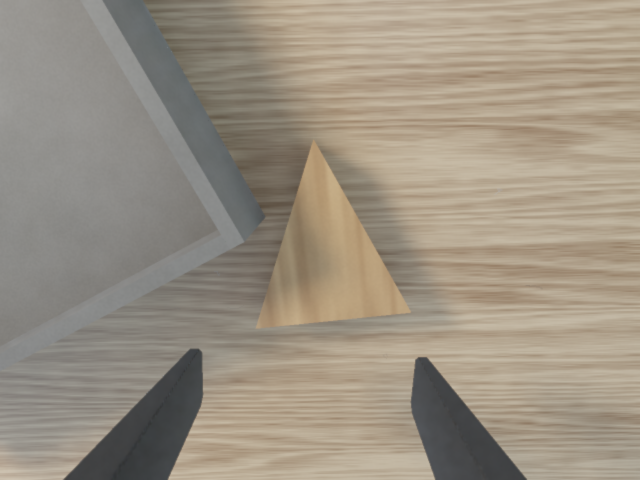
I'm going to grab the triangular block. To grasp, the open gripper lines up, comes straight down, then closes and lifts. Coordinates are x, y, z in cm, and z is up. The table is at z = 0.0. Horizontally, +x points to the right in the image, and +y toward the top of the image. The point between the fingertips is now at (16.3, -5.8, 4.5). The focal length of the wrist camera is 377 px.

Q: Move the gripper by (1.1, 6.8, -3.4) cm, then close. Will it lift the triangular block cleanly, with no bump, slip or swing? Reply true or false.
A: false

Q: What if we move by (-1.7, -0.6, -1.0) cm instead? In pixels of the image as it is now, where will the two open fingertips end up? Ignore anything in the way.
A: (151, 373) and (339, 380)

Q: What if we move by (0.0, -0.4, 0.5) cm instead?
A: (197, 402) and (417, 410)

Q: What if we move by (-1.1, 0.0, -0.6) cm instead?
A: (166, 360) and (363, 367)

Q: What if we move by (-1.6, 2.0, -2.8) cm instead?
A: (170, 262) and (338, 268)

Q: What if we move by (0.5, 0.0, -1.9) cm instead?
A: (240, 336) and (414, 342)
